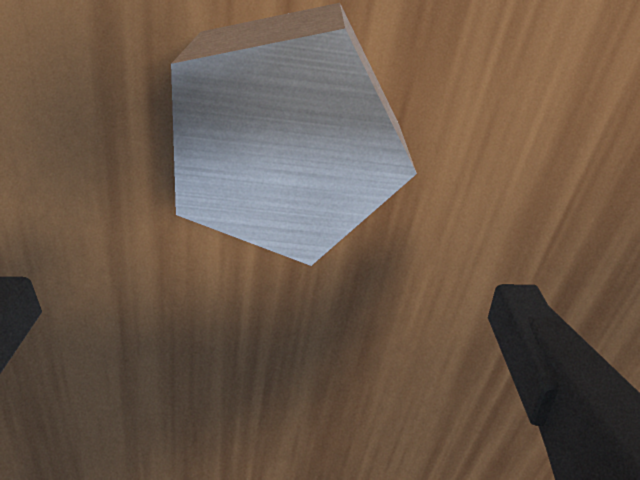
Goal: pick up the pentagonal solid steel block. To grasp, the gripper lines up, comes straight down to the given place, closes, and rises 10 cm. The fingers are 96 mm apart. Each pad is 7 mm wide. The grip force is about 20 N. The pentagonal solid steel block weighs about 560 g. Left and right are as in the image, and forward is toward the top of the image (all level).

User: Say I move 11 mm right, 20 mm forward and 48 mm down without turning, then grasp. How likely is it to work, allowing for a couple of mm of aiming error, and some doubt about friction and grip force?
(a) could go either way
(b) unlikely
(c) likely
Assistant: c
